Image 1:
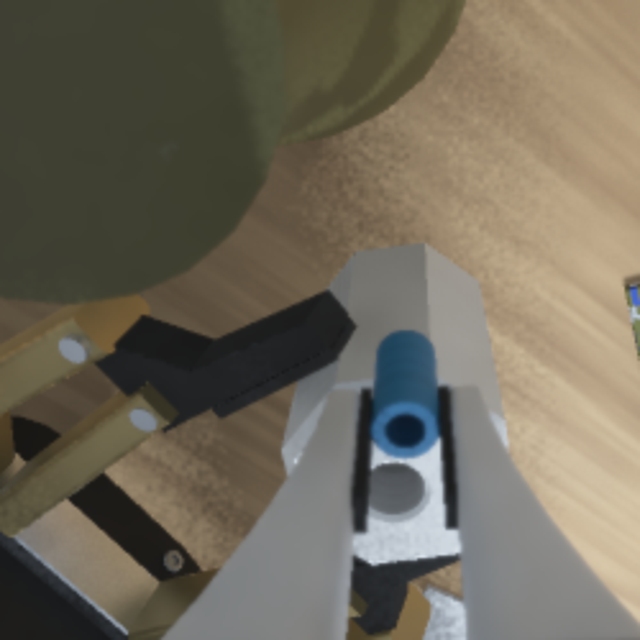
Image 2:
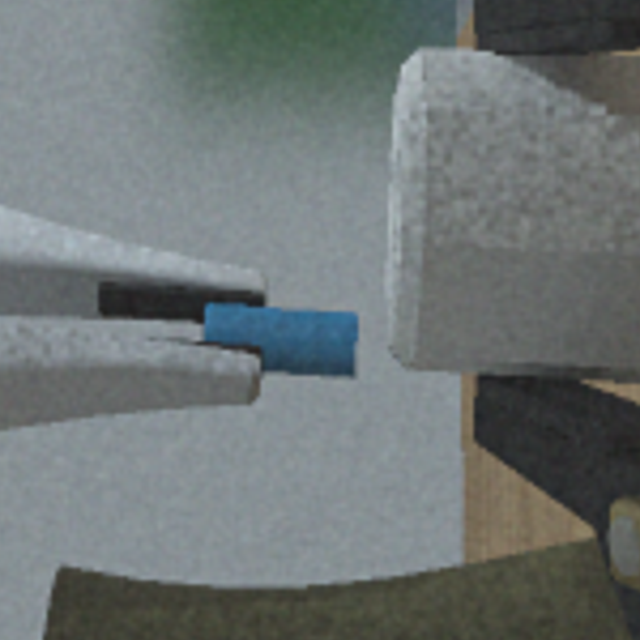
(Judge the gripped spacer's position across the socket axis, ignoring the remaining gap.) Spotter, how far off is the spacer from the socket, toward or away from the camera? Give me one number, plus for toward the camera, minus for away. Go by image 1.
+23.6 mm

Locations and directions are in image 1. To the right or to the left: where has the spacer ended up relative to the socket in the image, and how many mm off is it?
To the right, 1.3 mm
